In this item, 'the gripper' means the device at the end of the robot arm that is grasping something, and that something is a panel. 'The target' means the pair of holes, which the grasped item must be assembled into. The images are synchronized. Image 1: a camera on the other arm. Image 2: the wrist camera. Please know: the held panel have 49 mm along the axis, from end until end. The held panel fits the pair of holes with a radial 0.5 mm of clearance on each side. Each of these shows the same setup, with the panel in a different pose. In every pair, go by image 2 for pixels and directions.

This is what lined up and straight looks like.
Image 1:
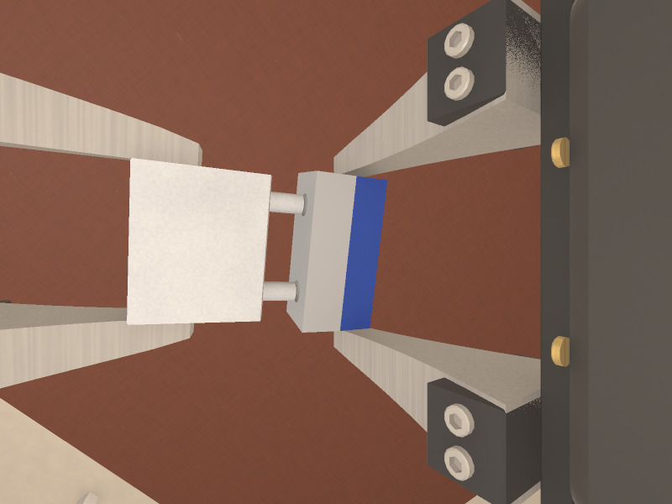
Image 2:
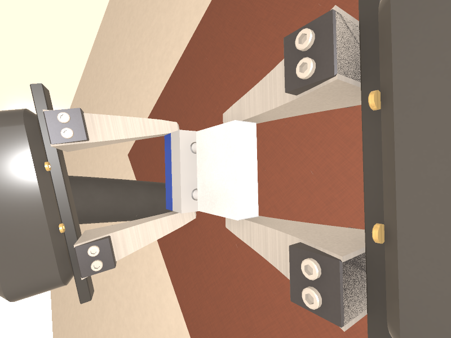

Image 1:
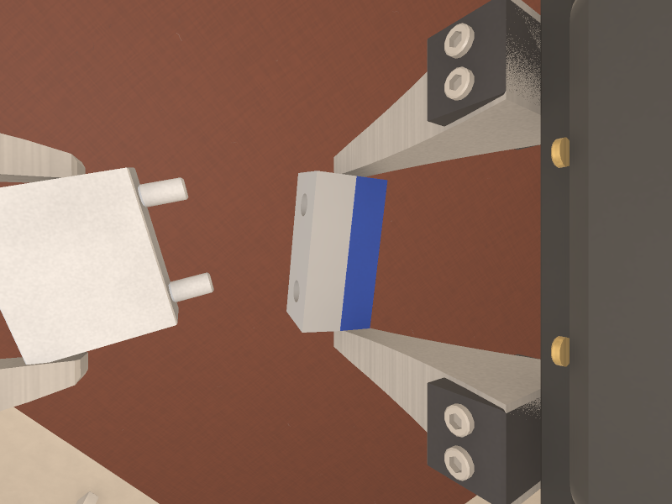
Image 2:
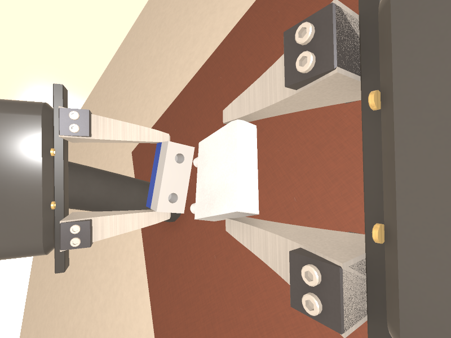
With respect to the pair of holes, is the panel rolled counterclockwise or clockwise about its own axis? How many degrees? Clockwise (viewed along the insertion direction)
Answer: clockwise, 3°
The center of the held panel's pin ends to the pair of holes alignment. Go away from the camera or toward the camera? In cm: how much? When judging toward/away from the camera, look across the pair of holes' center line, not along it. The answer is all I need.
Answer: away, 0.05 cm
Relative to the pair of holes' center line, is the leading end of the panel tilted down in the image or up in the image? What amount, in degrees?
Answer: down, 17°
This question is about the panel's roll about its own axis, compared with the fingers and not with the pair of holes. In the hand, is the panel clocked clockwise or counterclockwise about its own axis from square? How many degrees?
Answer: clockwise, 13°
